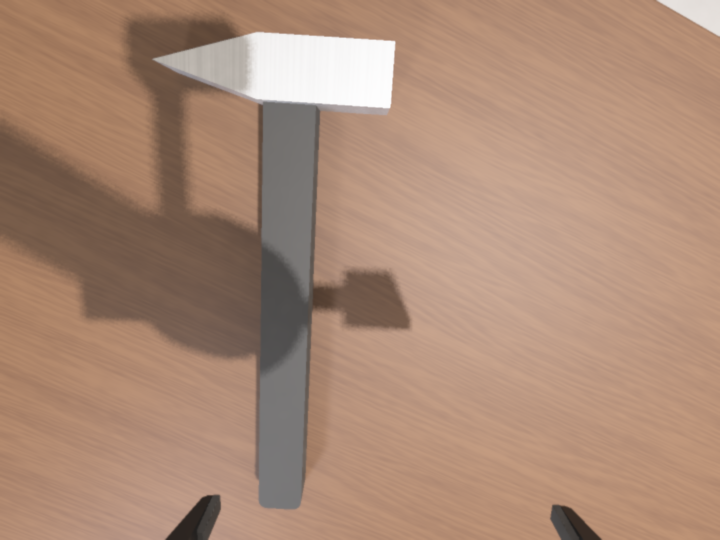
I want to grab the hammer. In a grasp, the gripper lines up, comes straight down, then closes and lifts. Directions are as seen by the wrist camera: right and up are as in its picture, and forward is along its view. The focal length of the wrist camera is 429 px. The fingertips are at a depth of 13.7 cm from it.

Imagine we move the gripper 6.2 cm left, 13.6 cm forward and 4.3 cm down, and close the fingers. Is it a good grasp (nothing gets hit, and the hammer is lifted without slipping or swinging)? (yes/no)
no
